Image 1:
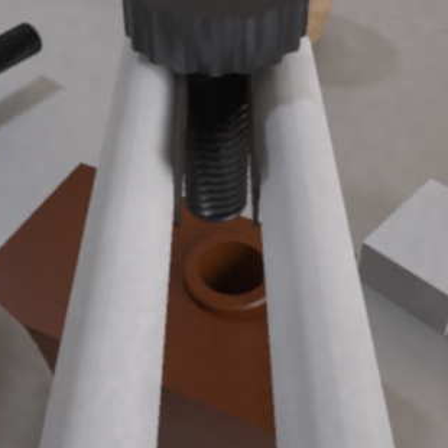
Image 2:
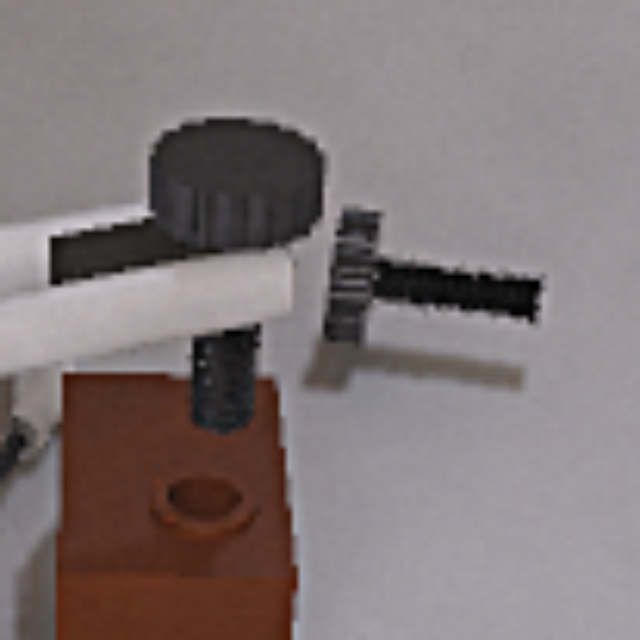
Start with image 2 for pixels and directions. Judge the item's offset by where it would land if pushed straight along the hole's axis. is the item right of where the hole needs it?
yes
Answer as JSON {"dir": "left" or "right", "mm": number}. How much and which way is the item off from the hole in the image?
{"dir": "right", "mm": 1.7}
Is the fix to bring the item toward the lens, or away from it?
Toward the lens, 4.0 mm.
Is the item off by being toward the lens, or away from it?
Away from the lens, 4.0 mm.
